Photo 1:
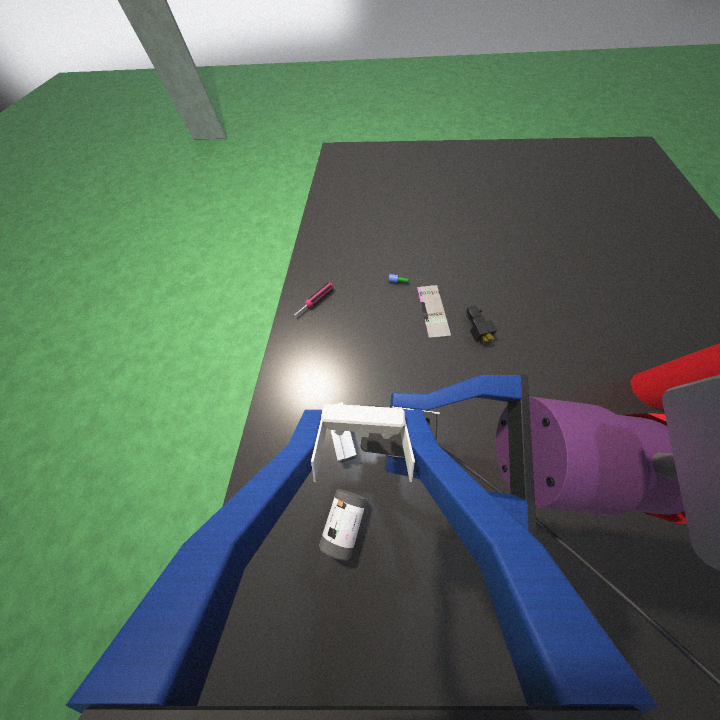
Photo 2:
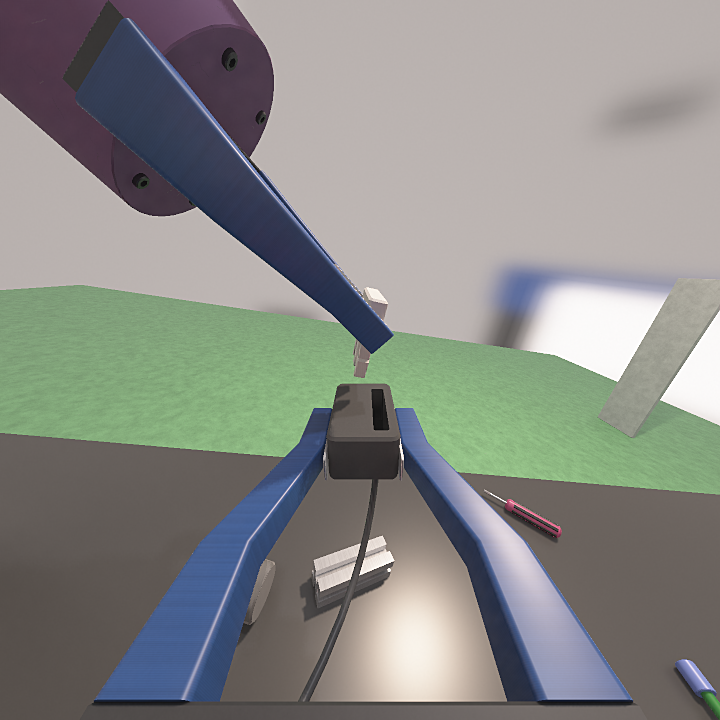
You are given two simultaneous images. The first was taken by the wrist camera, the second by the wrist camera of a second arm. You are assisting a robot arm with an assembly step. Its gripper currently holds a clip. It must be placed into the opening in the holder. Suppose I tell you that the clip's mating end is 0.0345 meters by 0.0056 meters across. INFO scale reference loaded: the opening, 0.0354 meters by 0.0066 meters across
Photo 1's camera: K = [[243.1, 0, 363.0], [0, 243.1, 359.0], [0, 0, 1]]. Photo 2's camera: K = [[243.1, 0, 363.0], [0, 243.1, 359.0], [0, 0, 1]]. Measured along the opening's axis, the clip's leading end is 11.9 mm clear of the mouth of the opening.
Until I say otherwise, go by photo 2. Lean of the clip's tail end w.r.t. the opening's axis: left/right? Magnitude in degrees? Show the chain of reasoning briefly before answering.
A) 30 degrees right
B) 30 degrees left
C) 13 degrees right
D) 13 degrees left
Leading end at (358, 364)
30 mm back along its center line: (370, 311)
If it were straight, that would be at (357, 309)
The difference has a component of 13.3 px right
At about 1.98 px/mm, that's 13.3 / 1.98 = 6.7 mm
Its tail end leans asin(6.7 / 30) = 13° that way, so its leading end points left
=> C

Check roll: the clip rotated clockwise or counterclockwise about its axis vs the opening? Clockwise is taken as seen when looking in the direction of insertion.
counterclockwise

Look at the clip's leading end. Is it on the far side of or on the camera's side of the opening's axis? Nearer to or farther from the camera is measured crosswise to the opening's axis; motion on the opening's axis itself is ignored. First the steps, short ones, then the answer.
Leading end at (358, 364), opening at (379, 406)
Gap along the axis ≈ 11.9 mm
Pushed straight in, it lands at (358, 383)
Its miss has a component of 22.8 px away from the camera
Scale that way ≈ 0.96 px/mm
Offset = 22.8 / 0.96 = 23.8 mm
=> far side
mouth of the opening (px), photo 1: (402, 420)
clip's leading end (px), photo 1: (363, 432)
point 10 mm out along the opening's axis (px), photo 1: (404, 419)
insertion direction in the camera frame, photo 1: [0.04, 0.27, 0.96]
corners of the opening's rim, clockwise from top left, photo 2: (371, 388), (383, 388), (389, 430), (373, 430)
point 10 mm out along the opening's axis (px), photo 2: (379, 388)
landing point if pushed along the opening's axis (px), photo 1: (363, 432)

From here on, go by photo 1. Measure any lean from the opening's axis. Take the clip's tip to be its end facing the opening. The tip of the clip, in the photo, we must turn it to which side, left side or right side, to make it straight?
right

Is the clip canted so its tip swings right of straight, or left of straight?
Left
